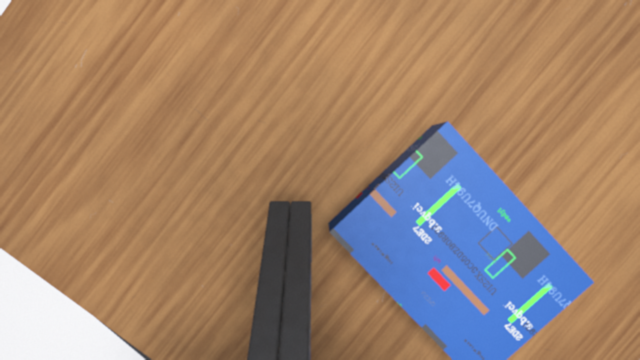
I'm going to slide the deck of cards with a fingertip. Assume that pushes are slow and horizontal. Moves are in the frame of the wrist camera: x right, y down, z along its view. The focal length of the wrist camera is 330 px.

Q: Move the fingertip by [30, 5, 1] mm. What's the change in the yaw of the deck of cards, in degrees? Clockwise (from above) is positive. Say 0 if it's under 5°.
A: 0

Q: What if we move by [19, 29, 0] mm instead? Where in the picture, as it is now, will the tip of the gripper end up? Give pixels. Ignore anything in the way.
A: [340, 292]
